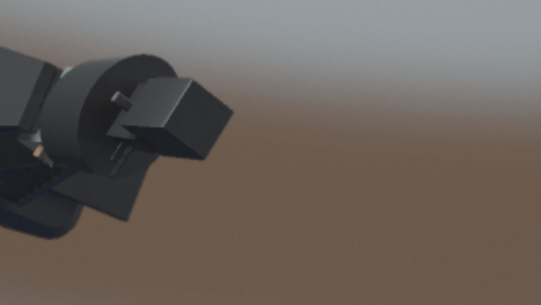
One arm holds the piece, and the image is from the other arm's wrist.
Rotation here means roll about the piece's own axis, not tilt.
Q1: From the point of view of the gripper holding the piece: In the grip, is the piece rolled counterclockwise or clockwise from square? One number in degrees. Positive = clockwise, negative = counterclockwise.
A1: -11

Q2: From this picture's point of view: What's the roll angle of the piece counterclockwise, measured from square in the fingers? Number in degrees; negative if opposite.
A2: -11
